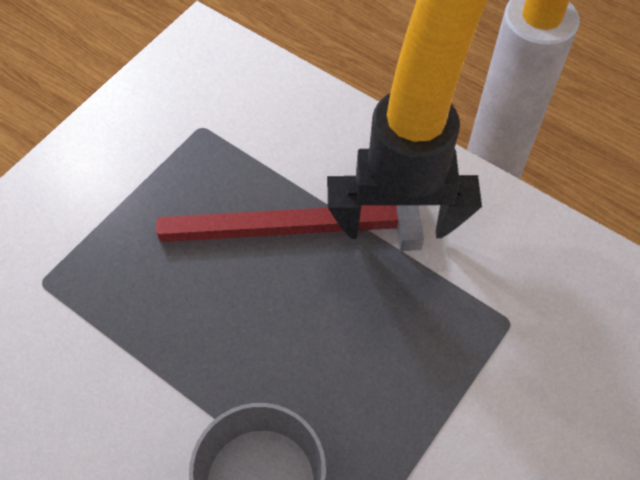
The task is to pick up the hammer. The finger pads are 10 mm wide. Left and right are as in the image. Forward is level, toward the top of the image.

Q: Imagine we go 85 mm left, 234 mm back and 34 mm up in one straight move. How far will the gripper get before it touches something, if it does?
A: About 203 mm
